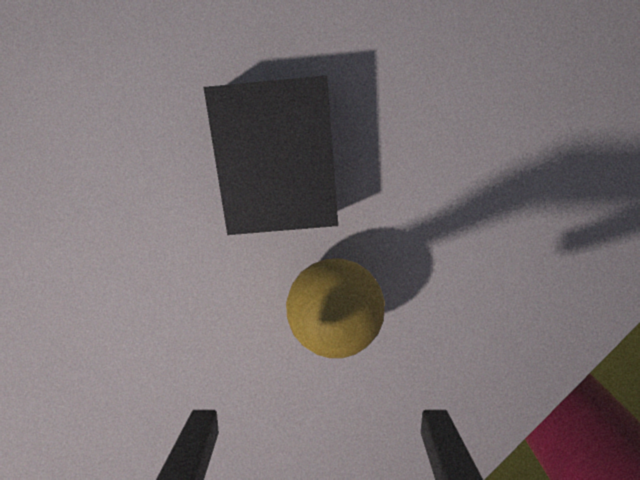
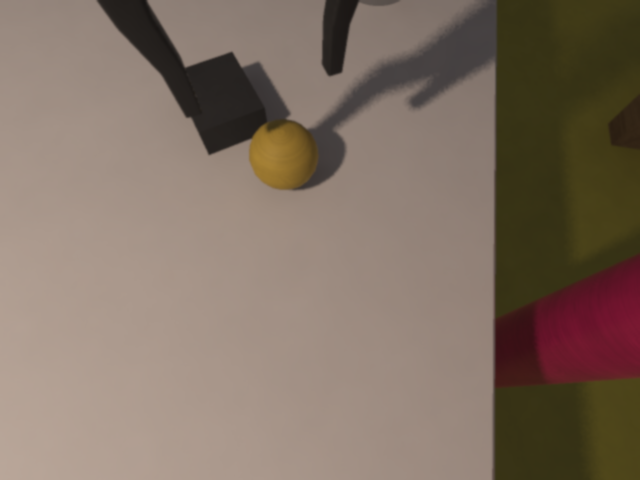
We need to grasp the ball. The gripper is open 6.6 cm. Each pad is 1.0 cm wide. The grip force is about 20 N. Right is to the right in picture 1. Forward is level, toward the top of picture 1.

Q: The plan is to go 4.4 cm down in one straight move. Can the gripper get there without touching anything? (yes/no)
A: yes
